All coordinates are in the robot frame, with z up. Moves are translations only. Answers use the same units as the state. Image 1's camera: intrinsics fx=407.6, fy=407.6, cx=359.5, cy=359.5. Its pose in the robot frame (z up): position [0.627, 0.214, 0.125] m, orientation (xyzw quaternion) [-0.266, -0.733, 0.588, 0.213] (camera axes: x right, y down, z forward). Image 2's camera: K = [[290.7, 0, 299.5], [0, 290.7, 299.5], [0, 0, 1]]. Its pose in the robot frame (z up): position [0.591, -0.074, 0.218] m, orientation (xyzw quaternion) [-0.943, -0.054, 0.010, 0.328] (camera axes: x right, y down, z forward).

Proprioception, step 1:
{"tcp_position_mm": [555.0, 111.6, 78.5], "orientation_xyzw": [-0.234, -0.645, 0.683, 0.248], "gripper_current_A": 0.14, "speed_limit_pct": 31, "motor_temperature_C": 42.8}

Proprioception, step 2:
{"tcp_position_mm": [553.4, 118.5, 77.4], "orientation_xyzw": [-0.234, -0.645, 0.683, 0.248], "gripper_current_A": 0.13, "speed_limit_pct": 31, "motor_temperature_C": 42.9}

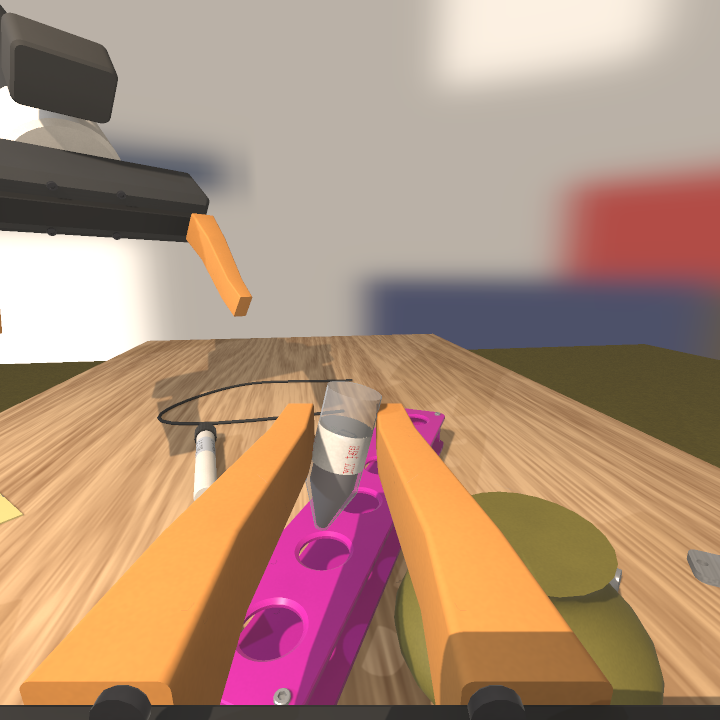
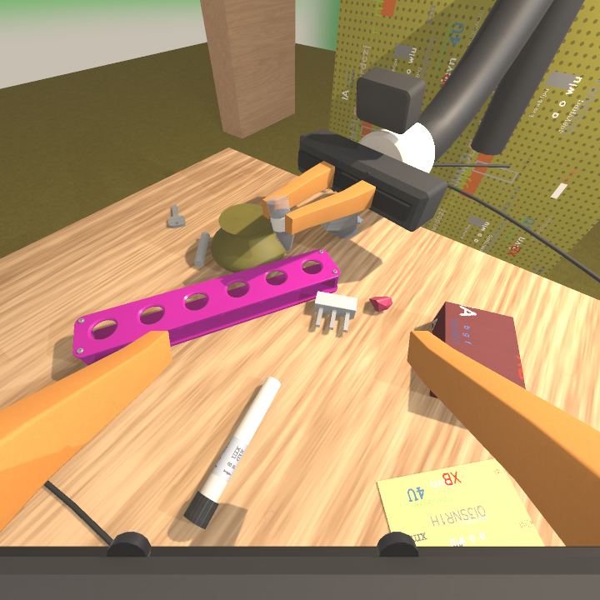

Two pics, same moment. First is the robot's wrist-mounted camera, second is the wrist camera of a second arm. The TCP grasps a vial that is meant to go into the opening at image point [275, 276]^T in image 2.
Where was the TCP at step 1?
[555.0, 111.6, 78.5]
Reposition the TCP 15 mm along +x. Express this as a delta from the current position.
[15.0, 0.0, 0.0]
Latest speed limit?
31%
